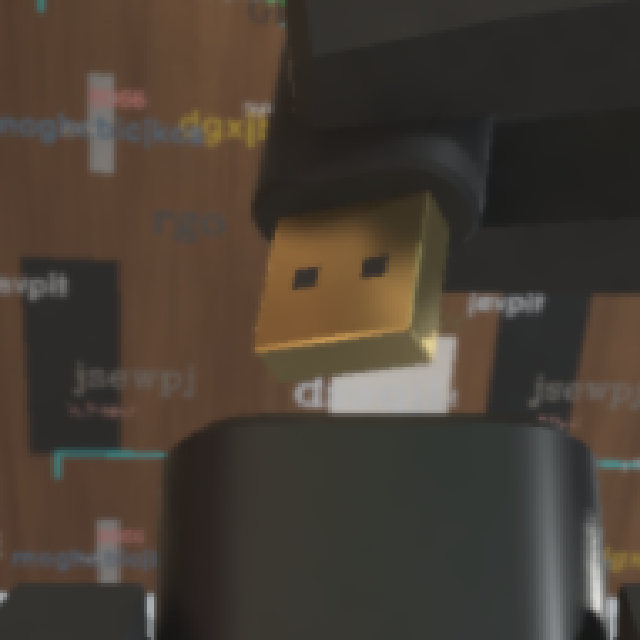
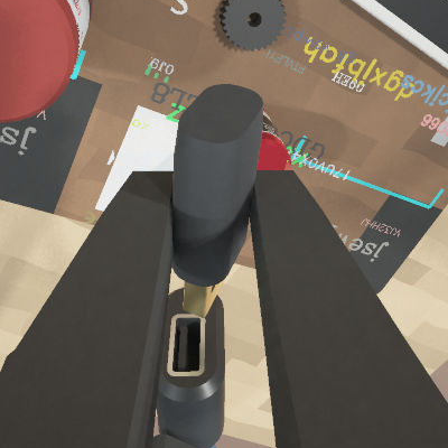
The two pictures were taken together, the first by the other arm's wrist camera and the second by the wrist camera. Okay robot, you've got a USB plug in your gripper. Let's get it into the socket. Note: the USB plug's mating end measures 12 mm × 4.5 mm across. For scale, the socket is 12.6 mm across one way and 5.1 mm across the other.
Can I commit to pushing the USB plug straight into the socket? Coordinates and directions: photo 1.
Not yet. Swing the USB plug's tail end 7 degrees left and 4 degrees to the near side, pivoting on its tip. Turn it 23 degrees counterclockwise, as seen from its tail end. Shift the USB plug 5.2 mm right and 3.7 mm to the near side. Then push it straight in.
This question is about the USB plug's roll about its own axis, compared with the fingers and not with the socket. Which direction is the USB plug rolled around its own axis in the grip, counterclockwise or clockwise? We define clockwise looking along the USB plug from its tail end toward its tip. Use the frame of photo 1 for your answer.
Clockwise
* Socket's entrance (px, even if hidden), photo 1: [421, 447]
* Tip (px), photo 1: [342, 358]
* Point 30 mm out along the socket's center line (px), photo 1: [412, 77]
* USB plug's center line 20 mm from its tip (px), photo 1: [376, 138]
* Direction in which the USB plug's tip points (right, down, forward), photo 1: [-0.12, 0.89, -0.44]
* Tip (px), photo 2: [206, 290]
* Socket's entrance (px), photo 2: [187, 343]
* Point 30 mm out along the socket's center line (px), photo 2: [181, 222]
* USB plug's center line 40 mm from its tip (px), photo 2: [221, 122]
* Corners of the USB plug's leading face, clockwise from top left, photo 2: [208, 265], [228, 272], [204, 319], [182, 310]
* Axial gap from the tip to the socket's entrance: 8.9 mm
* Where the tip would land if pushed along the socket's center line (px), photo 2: [206, 321]
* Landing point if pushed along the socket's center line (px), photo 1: [342, 473]
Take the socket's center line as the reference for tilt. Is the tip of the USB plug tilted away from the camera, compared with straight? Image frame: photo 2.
Yes
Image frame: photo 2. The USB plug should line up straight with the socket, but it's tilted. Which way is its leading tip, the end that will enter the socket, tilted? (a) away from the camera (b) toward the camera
a
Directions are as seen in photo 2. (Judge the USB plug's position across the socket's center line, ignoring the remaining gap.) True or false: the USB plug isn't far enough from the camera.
False
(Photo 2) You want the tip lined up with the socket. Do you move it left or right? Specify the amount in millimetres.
Left, 4.0 mm
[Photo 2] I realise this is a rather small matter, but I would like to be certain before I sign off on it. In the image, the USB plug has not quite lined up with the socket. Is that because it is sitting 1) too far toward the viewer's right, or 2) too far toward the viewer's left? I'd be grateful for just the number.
1
